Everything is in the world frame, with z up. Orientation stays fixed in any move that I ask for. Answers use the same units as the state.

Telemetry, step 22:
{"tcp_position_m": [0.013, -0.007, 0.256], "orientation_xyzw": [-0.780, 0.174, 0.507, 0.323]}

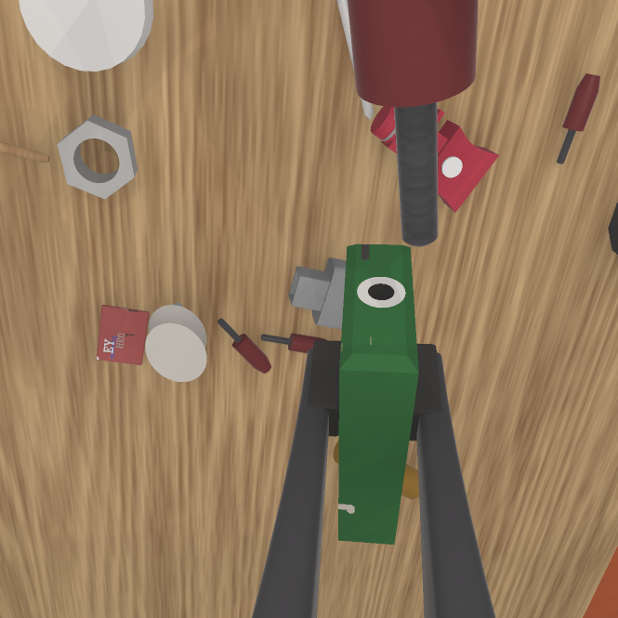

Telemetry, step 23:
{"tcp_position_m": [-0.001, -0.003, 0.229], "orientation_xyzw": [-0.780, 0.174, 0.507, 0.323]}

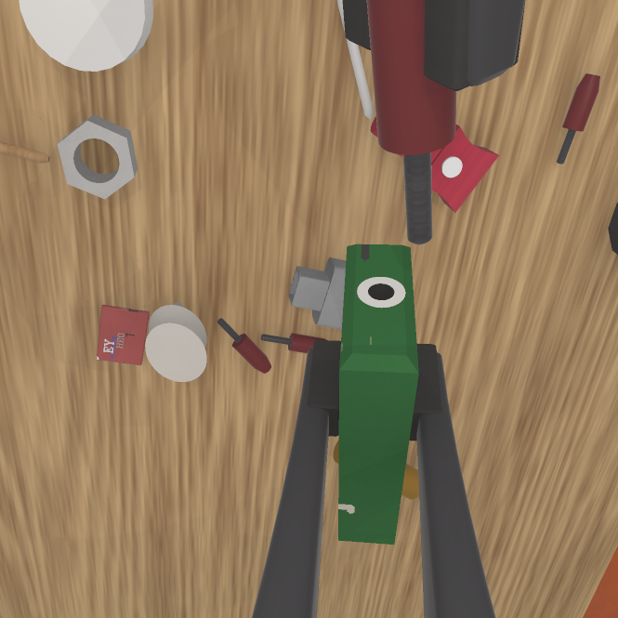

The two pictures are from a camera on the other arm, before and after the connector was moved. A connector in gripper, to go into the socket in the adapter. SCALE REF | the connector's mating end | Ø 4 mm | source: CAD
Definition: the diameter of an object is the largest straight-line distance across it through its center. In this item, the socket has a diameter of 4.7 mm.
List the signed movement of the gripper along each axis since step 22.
[-0.014, 0.004, -0.027]

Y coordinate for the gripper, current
-0.003 m
